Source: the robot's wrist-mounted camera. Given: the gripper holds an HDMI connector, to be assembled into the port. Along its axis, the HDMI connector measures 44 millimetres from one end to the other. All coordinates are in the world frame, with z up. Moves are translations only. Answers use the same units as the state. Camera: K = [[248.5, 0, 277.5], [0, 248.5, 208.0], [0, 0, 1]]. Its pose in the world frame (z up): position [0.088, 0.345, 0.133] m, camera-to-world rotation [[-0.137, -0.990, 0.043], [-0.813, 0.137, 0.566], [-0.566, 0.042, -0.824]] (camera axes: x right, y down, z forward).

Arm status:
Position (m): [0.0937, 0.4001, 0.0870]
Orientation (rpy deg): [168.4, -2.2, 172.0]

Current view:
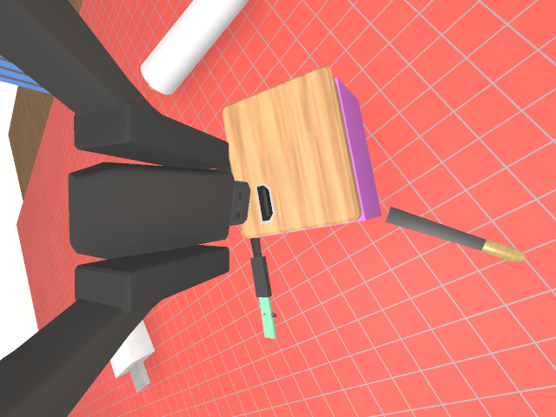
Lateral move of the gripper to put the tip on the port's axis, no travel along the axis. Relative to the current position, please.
[0.0009, 0.0028, 0.0006]

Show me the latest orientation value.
[168.4, -2.2, 172.0]

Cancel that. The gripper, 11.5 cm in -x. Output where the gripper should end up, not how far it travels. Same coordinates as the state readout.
[-0.0213, 0.4001, 0.0870]
